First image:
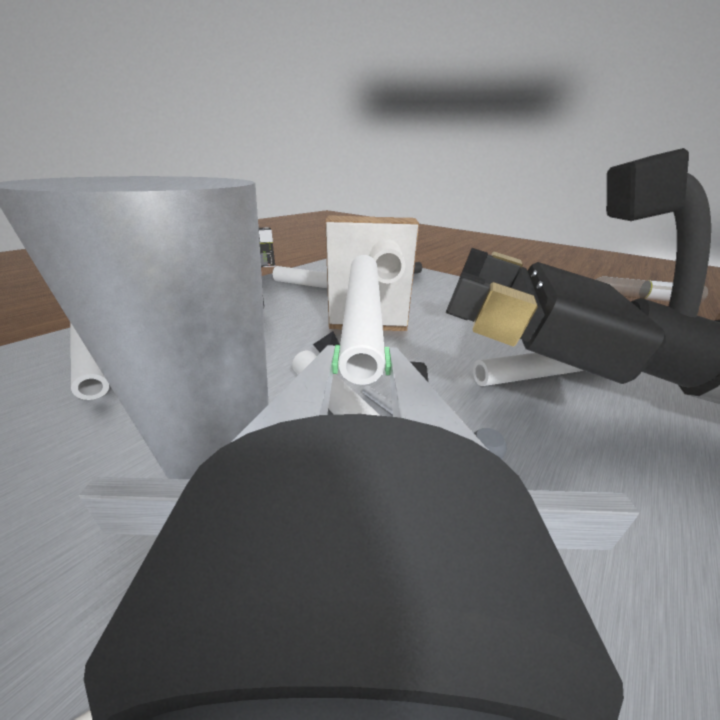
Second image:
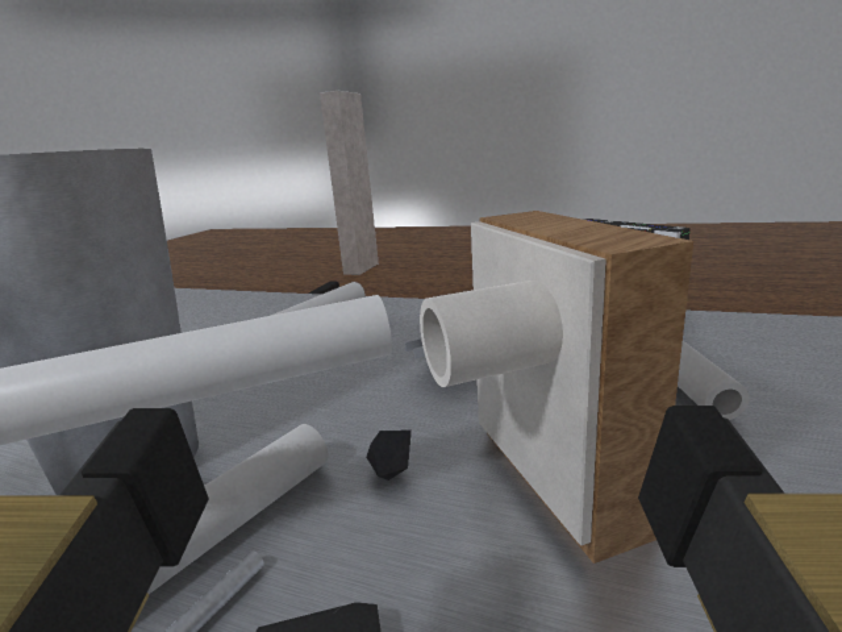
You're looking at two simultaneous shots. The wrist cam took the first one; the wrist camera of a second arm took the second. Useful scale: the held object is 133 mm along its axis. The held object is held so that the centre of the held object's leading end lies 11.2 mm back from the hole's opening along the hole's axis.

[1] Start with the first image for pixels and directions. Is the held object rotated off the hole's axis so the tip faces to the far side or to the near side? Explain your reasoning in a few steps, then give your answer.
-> Tip at (363, 268)
50 mm back along its center line: (363, 293)
If it were straight, that would be at (363, 290)
The difference has a component of 2.2 px to the far side
At about 1.5 px/mm, that's 2.2 / 1.5 = 1.5 mm
Its rear end leans asin(1.5 / 50) = 2° that way, so its tip points to the near side
Answer: Near side
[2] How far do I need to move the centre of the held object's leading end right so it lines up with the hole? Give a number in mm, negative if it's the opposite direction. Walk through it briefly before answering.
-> Tip at (363, 268), hole at (388, 266)
Gap along the axis ≈ 11.2 mm
Pushed straight in, it lands at (364, 264)
Its miss has a component of 23.9 px left
Scale that way ≈ 1.25 px/mm
Offset = 23.9 / 1.25 = 19.1 mm
Answer: 19.1
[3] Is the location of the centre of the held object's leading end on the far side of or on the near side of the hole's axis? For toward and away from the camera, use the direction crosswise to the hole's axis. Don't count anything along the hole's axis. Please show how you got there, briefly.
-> The first image: tip at (363, 268), hole at (388, 266)
The second image: tip at (383, 324), hole at (434, 342)
Let g be the gap along the axis, d the offset away from the first image's camera, and s the offset to the right in the first image
s ≈ -19.0 mm
In the first image it looks -2.8 mm out along the axis: 0.28 g + 0.95 d + 0.12 s = -2.8
In the second image it looks 15.6 mm out along the axis: 0.96 g + 0.08 d - 0.27 s = 15.6
Solving: g = 11.2 mm, d = -3.9 mm
Answer: Near side
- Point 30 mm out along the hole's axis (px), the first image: (390, 278)
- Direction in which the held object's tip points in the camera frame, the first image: [0.02, -0.55, 0.83]
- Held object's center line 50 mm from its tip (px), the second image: (225, 358)
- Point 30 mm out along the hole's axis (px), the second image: (336, 362)
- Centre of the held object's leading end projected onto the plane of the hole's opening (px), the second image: (414, 319)
